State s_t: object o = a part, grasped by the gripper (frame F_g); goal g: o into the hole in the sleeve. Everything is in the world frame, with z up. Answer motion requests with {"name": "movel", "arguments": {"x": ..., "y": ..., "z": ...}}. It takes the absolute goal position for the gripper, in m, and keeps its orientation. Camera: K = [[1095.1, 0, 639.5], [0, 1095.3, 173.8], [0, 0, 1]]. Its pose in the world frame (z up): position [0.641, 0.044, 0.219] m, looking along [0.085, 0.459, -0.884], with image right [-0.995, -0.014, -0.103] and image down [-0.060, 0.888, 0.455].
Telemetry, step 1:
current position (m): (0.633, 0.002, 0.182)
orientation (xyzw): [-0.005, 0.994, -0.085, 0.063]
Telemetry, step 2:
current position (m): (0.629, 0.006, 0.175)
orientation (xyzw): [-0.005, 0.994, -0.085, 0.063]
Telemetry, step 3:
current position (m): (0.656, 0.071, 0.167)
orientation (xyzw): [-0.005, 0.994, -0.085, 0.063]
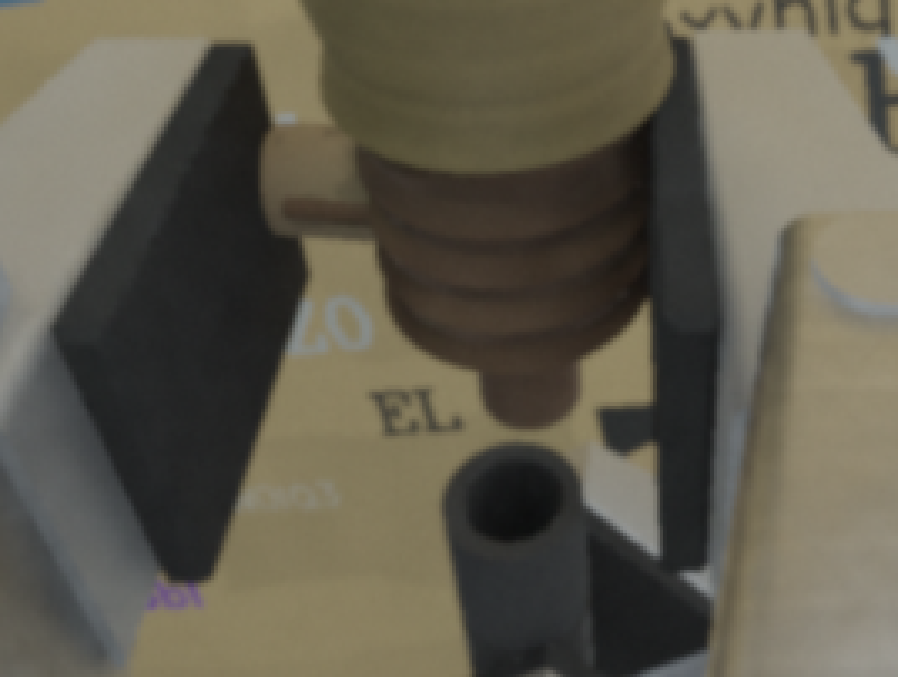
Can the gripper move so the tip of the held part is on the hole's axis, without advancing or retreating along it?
{"name": "movel", "arguments": {"x": 0.659, "y": 0.070, "z": 0.164}}
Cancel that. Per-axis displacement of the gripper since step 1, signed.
(0.023, 0.069, -0.015)
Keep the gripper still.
{"name": "movel", "arguments": {"x": 0.656, "y": 0.071, "z": 0.167}}
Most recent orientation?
[-0.005, 0.994, -0.085, 0.063]
